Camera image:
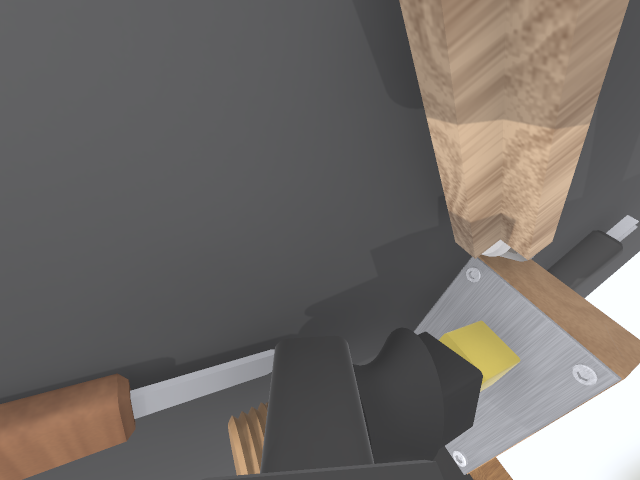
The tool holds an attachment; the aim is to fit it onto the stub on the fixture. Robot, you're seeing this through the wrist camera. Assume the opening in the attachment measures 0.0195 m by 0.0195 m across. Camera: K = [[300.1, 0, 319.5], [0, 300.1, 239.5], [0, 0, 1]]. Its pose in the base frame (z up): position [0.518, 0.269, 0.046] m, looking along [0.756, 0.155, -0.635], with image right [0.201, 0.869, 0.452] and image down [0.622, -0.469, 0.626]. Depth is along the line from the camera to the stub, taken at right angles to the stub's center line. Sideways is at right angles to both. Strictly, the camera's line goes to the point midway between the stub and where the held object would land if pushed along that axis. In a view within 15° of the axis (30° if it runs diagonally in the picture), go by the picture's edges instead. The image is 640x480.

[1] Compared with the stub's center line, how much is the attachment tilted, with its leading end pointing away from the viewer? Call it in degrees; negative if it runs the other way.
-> -10
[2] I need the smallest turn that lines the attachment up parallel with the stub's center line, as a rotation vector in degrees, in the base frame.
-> [0, 0, -10]
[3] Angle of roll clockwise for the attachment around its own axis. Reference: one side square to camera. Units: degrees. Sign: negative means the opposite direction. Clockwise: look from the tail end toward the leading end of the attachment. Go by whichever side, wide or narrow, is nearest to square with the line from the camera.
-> -32
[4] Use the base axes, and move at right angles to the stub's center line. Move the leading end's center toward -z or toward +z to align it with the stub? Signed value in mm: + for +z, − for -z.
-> -2
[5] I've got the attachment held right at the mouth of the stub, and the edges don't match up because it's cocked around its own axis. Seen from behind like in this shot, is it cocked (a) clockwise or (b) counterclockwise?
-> b
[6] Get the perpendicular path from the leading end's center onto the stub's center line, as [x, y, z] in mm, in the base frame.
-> [2.3, -1.5, -2.1]
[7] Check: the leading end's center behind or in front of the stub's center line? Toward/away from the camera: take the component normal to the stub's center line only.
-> in front
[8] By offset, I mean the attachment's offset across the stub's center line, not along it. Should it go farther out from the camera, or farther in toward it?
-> Farther out from the camera, 3 mm.
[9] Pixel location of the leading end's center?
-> (447,376)
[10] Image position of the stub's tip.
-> (450,369)
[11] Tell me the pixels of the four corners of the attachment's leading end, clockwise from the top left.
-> (424,329), (484,372), (472,429), (418,379)
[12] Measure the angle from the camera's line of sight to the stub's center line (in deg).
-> 41
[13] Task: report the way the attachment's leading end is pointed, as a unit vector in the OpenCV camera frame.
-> [0.88, -0.19, 0.43]
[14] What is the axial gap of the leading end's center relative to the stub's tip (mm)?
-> 7
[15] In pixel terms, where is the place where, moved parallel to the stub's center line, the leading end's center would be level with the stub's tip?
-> (459,370)
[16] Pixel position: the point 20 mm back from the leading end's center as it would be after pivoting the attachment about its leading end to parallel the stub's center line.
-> (406,396)
